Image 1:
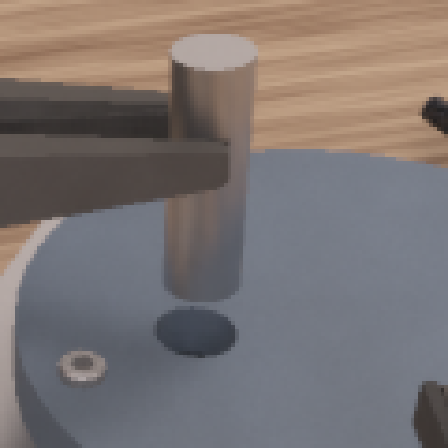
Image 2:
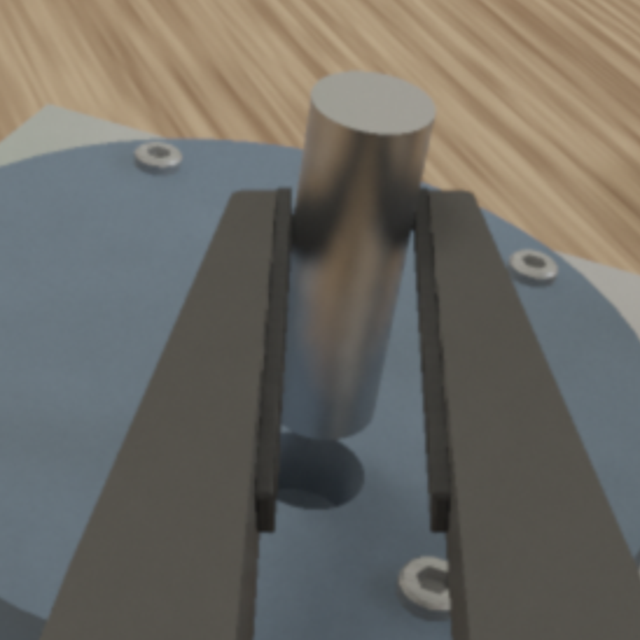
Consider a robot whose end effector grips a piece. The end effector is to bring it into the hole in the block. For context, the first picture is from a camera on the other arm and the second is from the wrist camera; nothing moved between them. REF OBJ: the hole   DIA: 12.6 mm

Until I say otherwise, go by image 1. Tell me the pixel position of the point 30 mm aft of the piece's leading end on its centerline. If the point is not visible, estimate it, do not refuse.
x=211, y=94
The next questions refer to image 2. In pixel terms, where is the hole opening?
x=307, y=468
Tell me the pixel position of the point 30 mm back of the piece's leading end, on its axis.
x=363, y=160
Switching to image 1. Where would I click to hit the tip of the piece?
x=201, y=280
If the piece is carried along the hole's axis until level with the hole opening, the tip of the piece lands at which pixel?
x=195, y=331
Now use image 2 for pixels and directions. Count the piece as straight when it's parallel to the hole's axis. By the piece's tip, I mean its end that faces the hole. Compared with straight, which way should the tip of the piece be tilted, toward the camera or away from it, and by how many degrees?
Toward the camera, 3°
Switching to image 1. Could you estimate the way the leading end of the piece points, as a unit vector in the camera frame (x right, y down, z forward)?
[0.06, 0.79, 0.61]
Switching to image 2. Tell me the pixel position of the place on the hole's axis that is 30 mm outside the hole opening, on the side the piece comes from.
x=355, y=237
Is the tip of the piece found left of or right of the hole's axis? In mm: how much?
0 mm
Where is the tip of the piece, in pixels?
x=321, y=402
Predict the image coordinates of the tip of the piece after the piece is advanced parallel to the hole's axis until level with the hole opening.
x=307, y=469
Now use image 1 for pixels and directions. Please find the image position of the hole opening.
x=195, y=331
